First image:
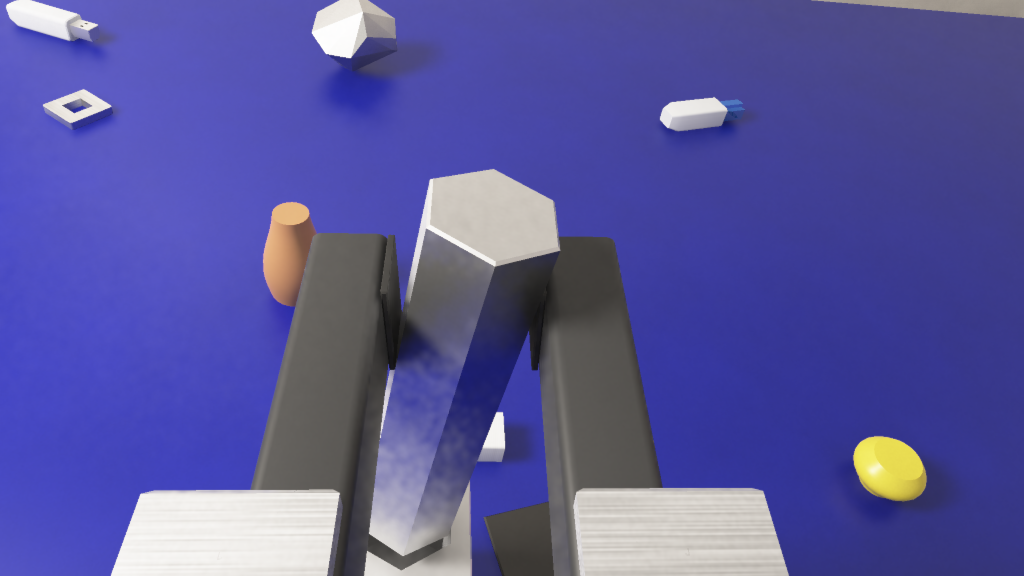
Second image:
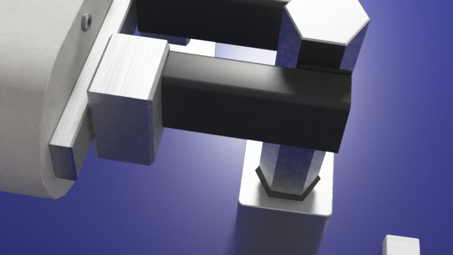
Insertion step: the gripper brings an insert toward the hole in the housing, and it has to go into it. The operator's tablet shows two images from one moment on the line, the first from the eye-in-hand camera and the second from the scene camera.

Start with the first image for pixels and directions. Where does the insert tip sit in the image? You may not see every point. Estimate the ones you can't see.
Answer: (406, 509)
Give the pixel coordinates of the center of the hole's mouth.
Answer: (403, 517)
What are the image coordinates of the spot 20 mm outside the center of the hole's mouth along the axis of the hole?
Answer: (407, 473)
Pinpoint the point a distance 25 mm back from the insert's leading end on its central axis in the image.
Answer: (423, 452)
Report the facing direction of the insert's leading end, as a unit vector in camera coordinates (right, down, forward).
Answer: [-0.24, 0.70, 0.68]
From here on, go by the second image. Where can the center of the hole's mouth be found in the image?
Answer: (287, 174)
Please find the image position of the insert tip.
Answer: (288, 170)
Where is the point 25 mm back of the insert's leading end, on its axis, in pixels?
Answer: (296, 137)
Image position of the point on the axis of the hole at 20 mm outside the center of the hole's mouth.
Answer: (294, 145)
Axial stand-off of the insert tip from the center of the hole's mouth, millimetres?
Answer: 3.9 mm
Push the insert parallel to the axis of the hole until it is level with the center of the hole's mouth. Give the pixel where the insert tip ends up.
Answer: (287, 175)
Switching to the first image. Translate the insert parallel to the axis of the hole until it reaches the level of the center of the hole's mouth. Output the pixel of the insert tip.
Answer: (405, 517)
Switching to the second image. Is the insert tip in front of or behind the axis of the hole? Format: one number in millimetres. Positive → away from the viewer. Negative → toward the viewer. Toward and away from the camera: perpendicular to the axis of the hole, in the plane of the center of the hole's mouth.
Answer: -0.4
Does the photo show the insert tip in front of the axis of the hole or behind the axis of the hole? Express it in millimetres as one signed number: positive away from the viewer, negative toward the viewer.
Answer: -0.4
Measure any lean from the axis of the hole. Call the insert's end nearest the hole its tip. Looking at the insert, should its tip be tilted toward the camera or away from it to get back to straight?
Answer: toward
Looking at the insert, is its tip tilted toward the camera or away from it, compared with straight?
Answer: away
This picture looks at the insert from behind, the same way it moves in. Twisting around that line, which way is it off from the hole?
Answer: Clockwise.
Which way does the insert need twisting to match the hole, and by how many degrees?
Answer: Counterclockwise, 2°
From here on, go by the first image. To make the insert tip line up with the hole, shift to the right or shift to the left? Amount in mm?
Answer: 0.4 mm left
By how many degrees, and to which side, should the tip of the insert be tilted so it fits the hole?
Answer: 6° to the right
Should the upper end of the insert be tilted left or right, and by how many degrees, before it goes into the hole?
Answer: Left, 6 degrees
